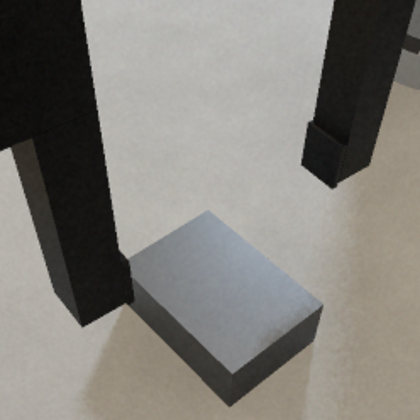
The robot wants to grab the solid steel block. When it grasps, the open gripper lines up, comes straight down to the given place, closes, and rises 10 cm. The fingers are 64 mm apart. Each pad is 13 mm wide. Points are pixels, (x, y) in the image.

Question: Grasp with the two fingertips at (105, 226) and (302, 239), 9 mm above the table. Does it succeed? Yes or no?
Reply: No
